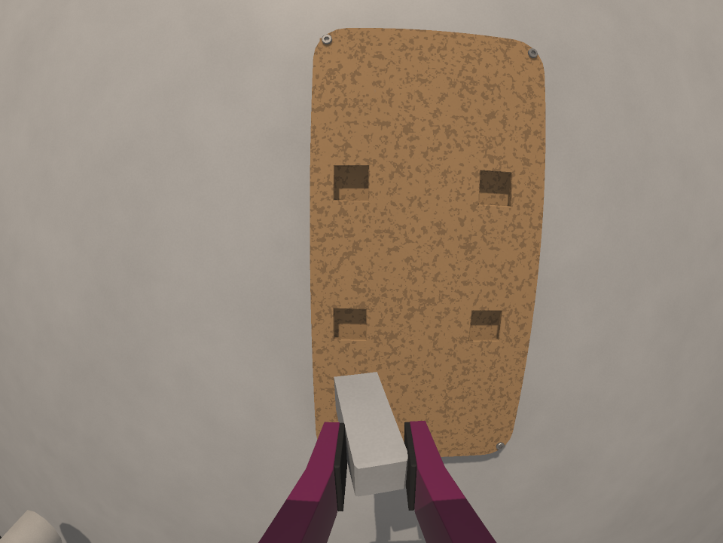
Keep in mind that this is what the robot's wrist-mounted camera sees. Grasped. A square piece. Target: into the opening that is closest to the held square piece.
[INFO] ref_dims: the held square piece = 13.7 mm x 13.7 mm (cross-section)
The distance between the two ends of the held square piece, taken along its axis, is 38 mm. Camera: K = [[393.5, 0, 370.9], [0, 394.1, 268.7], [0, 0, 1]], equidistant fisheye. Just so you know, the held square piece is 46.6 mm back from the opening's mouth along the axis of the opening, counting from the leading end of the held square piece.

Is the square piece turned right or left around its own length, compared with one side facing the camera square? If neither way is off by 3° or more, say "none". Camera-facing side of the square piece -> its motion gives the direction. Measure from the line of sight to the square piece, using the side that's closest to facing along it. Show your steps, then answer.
Across its tip, its midline runs from [337, 391] to [373, 387]
Square to the camera, that would run from [337, 394] to [373, 384]
So it's rolled about 11° right
Final answer: Right

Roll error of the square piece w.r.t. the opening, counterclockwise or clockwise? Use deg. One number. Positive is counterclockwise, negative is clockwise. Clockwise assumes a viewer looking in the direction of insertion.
2

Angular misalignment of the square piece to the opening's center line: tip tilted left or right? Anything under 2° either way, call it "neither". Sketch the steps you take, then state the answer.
Tip at [355, 389]
30 mm back along its center line: [375, 458]
If it were straight, that would be at [349, 445]
The difference has a component of 28.0 px right
At about 3.83 px/mm, that's 28.0 / 3.83 = 7.3 mm
Its rear end leans asin(7.3 / 30) = 14° that way, so its tip points left
Final answer: Left

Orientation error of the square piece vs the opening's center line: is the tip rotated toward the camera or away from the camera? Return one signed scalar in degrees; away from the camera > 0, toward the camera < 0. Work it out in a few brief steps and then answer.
Tip at [355, 389]
30 mm back along its center line: [375, 458]
If it were straight, that would be at [349, 445]
The difference has a component of 12.8 px away from the camera
At about 2.92 px/mm, that's 12.8 / 2.92 = 4.4 mm
Its rear end leans asin(4.4 / 30) = 8° that way, so its tip points toward the camera
Final answer: -8

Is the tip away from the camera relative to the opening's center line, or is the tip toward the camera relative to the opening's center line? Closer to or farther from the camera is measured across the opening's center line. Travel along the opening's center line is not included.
Away

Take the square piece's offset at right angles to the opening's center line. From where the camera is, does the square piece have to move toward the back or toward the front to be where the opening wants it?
front

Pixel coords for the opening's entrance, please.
[349, 324]

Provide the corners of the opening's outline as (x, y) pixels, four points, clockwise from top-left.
[333, 308], [366, 309], [365, 340], [333, 339]

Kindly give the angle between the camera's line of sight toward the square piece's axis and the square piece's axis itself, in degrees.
41°

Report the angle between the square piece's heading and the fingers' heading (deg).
17°

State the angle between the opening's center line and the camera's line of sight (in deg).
20°

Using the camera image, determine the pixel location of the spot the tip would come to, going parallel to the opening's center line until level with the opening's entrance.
[360, 337]
